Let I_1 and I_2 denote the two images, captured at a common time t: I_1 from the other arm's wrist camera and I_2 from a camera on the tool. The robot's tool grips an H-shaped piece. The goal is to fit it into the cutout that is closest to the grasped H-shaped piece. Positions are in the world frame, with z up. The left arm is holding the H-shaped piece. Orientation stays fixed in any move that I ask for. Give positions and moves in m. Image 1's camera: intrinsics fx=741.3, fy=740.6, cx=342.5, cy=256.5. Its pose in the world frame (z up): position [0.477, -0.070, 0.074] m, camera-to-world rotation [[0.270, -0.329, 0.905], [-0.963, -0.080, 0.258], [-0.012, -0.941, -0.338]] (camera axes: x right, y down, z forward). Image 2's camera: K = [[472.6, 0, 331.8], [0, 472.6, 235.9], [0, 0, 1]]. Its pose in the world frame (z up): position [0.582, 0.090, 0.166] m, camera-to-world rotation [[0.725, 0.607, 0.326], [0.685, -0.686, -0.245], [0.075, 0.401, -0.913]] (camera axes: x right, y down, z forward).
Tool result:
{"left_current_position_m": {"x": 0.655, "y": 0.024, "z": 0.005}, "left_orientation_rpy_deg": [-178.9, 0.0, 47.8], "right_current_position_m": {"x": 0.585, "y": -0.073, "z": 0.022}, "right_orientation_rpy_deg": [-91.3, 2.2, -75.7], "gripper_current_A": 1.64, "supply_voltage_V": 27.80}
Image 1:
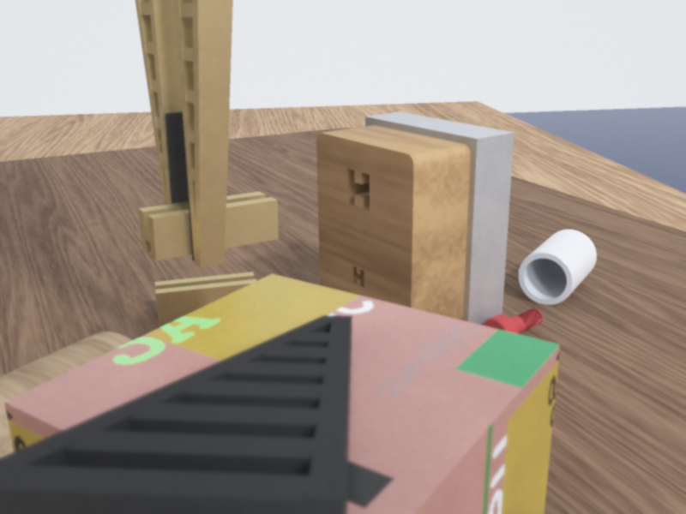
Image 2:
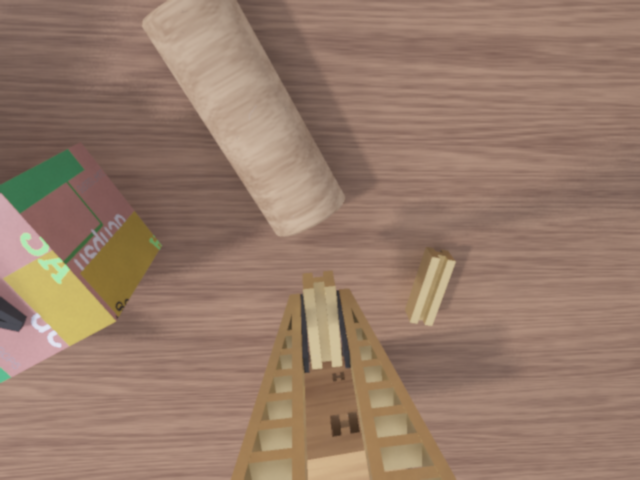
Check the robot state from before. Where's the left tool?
{"x": 0.655, "y": 0.024, "z": 0.005}
